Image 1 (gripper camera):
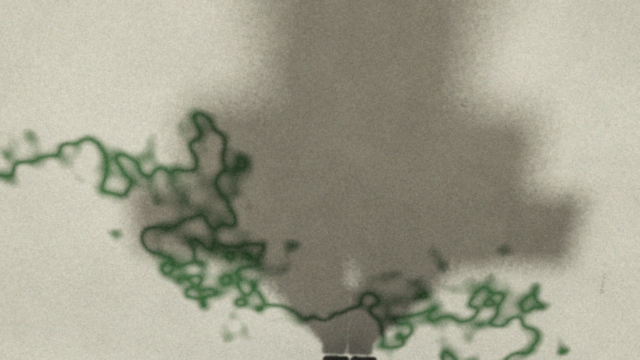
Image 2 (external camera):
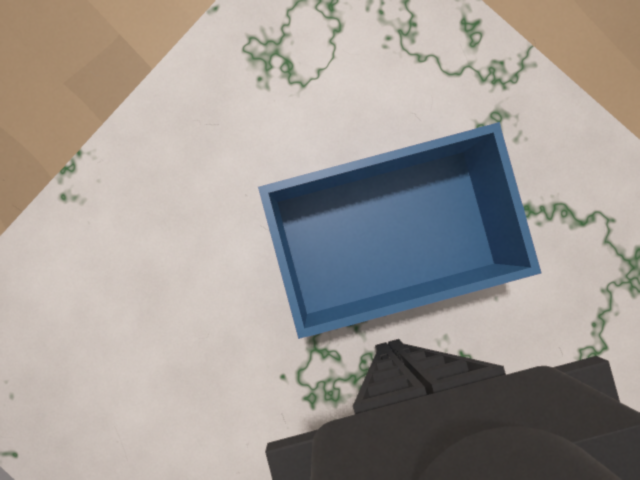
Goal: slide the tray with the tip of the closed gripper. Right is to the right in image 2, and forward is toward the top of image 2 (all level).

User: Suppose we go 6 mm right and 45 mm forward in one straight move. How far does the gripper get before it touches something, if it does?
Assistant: About 21 mm
